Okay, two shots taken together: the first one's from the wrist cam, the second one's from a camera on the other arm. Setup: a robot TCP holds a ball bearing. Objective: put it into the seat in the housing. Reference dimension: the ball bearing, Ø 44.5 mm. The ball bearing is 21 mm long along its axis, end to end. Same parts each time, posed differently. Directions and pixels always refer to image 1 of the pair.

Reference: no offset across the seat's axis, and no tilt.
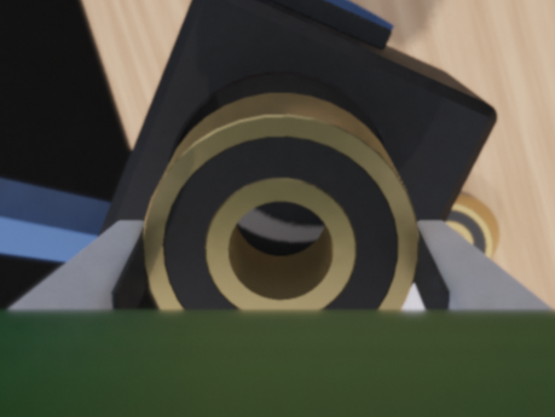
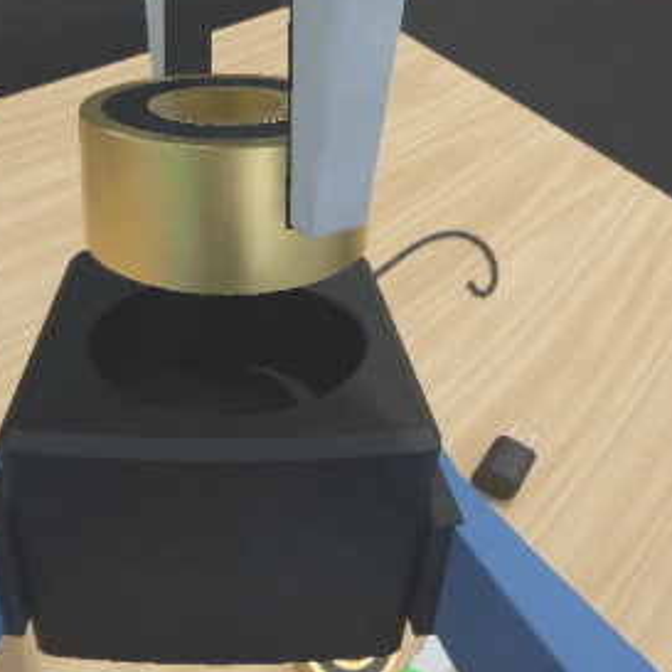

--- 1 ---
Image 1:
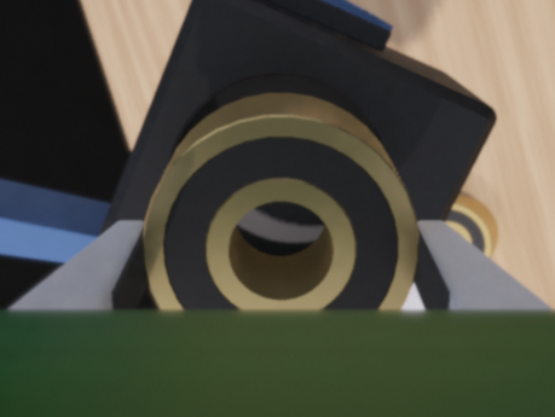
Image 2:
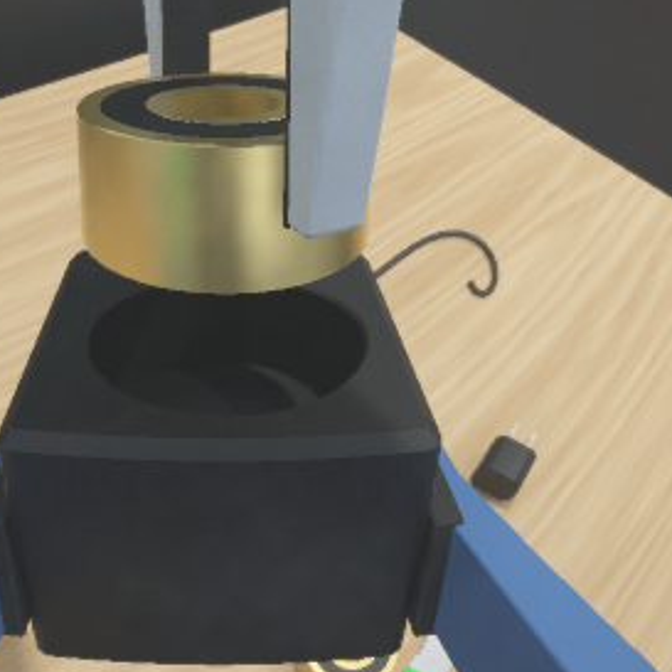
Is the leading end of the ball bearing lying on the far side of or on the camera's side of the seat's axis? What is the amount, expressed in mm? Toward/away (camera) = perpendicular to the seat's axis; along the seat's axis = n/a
0.3 mm to the camera's side
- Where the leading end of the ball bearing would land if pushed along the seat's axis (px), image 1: (280, 184)

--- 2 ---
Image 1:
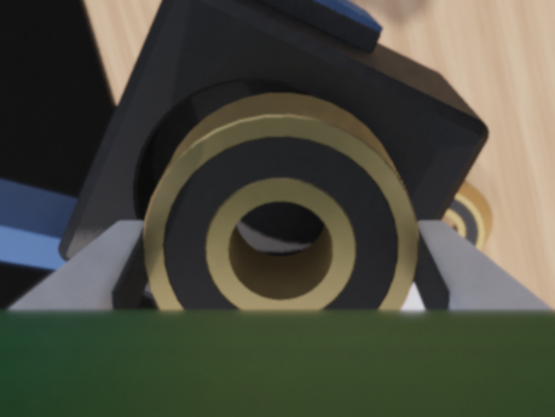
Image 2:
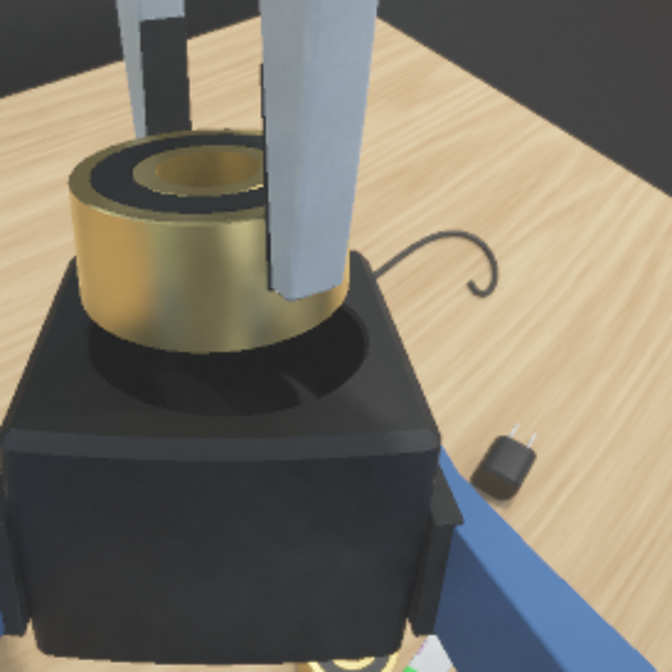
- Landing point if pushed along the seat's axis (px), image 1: (281, 199)

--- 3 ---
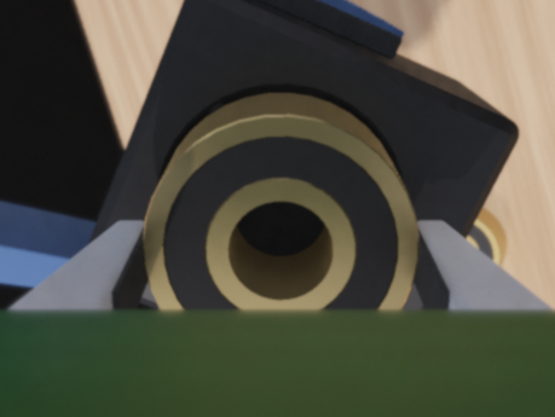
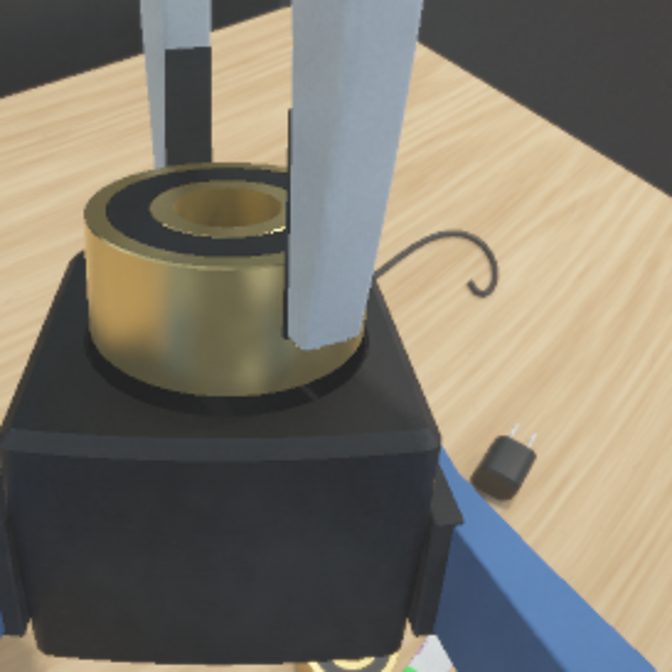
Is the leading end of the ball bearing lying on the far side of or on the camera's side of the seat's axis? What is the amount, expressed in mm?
0.1 mm to the far side
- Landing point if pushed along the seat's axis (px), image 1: (280, 208)

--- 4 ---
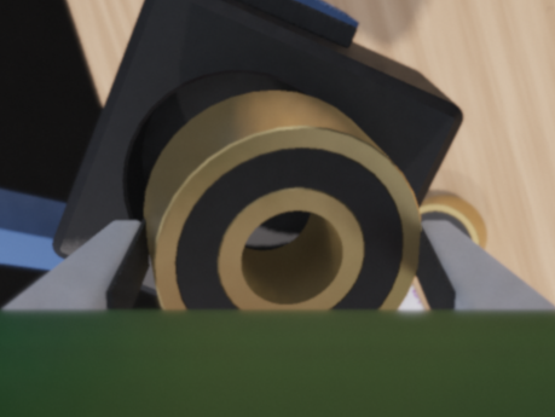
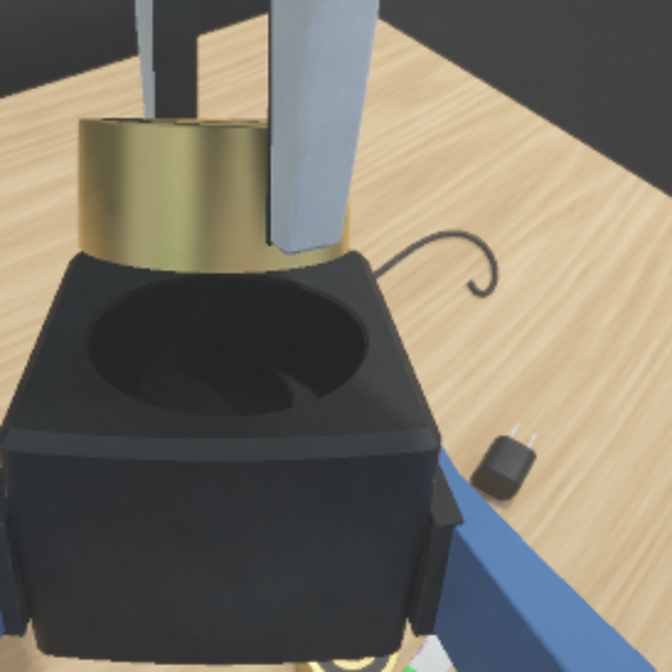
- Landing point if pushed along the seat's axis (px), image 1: (267, 187)
